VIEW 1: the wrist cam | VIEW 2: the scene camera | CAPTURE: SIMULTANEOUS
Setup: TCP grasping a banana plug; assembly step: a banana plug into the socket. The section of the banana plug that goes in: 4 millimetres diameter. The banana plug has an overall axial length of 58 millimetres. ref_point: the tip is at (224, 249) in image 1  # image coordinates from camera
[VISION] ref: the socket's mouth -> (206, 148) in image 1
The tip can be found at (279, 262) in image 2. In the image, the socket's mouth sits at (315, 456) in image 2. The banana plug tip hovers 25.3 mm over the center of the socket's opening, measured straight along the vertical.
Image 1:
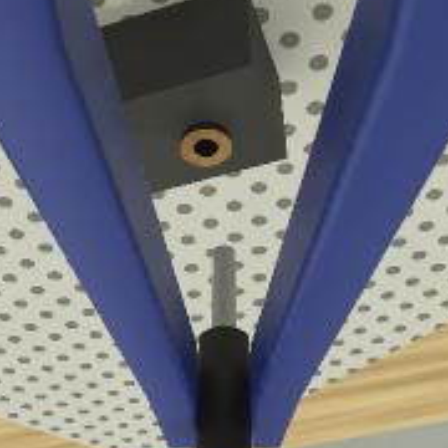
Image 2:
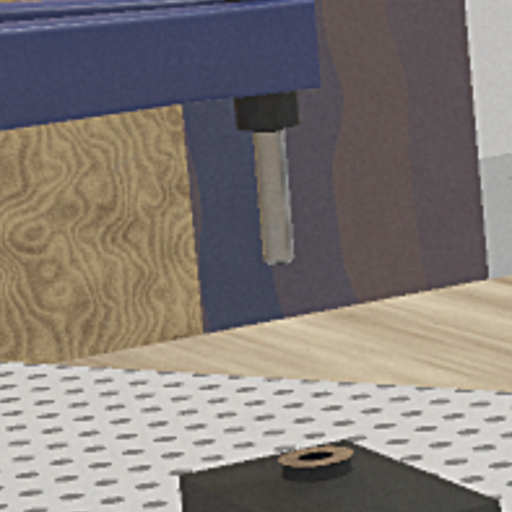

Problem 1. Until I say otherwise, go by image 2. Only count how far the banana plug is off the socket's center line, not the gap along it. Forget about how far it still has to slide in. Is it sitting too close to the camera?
No
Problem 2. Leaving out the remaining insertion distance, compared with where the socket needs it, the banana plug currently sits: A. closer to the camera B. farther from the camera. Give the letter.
B
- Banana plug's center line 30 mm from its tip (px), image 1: (224, 405)
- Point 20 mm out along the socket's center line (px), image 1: (209, 233)
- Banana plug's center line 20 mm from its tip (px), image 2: (266, 110)
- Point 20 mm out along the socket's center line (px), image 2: (301, 304)
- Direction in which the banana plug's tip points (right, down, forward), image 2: [0.07, 0.99, 0.13]
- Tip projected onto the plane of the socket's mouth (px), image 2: (297, 454)
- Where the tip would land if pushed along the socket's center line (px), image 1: (218, 139)
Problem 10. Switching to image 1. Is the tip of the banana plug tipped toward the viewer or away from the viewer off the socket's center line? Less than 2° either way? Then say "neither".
neither
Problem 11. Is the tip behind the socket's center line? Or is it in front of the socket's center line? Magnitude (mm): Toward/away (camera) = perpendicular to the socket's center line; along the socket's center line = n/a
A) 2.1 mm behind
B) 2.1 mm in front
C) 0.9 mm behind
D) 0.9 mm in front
B
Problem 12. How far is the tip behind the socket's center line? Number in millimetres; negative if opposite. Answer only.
-2.1
